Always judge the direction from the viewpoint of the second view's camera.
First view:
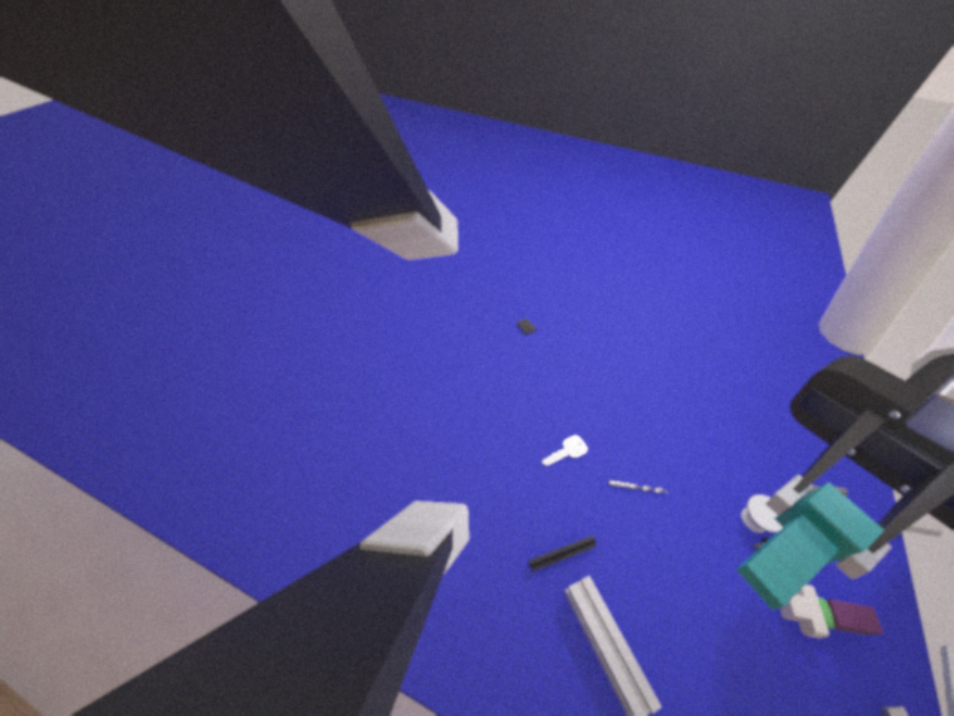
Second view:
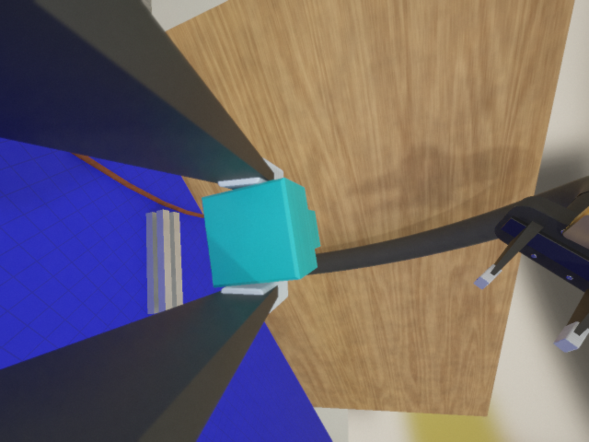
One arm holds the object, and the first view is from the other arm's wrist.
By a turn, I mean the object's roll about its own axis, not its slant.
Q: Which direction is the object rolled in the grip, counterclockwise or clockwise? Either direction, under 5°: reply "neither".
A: counterclockwise
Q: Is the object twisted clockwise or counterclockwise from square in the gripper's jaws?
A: counterclockwise
